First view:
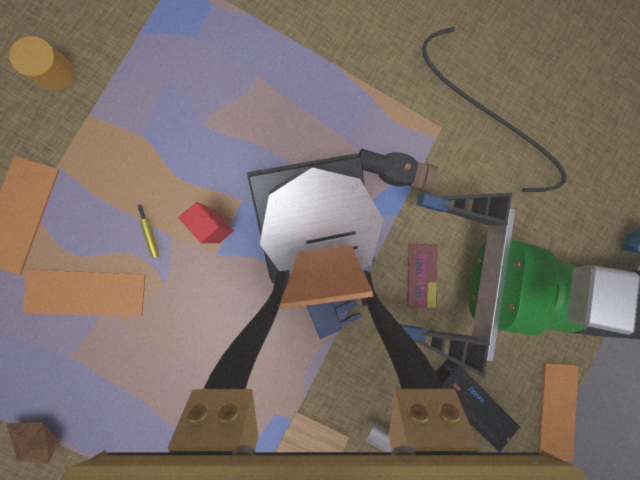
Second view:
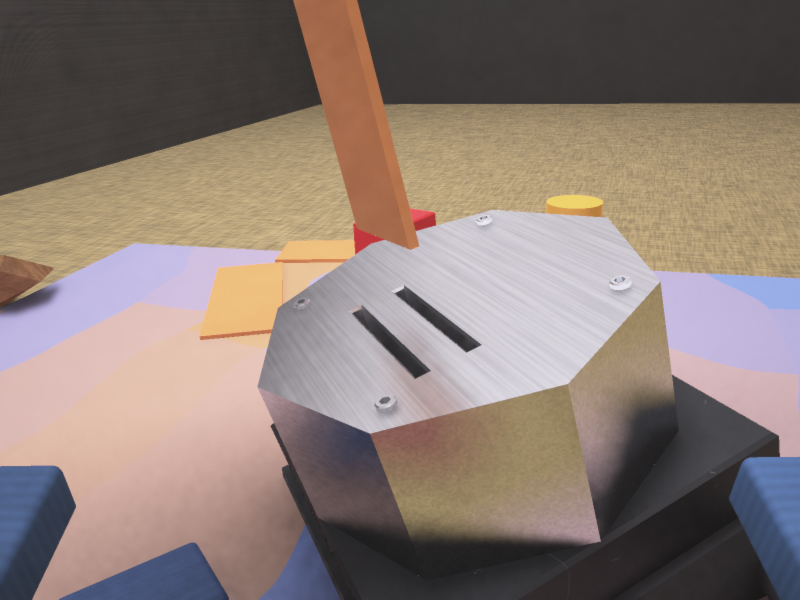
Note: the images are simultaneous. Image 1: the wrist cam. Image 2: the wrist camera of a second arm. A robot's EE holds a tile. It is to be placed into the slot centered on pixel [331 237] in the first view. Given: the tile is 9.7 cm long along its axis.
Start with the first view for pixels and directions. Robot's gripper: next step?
Swing the tile's rear end 9.4° right and 3.9° toward the bottom of the picture, pivoting on its leading end. Shift the tile 7.7 mm right and 3.7 mm toward the top of the picture. Then guide it straight in.

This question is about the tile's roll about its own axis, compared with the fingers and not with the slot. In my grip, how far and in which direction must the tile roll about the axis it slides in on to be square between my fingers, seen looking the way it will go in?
8.2° clockwise

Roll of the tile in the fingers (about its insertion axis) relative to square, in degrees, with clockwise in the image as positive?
-8.2°
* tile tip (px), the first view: (325, 249)
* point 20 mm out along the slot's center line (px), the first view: (336, 244)
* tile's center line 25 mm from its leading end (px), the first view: (325, 258)
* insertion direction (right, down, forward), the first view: [-0.16, -0.22, 0.96]
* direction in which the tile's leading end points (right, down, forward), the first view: [0.00, -0.15, 0.99]
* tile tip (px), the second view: (385, 237)
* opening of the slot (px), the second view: (431, 315)
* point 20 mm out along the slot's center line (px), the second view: (407, 236)
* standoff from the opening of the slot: 18.5 mm
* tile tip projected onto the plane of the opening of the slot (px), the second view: (407, 307)
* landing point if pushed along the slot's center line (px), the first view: (321, 243)

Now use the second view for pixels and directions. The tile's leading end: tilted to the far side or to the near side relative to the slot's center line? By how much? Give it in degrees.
9.8° to the near side

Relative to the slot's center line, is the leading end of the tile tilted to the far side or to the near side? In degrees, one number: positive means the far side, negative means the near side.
-9.8

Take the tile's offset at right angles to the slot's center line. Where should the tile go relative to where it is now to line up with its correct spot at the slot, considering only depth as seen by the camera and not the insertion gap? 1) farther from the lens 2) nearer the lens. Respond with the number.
2

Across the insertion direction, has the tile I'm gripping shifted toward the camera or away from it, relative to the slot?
It has shifted away from the camera.
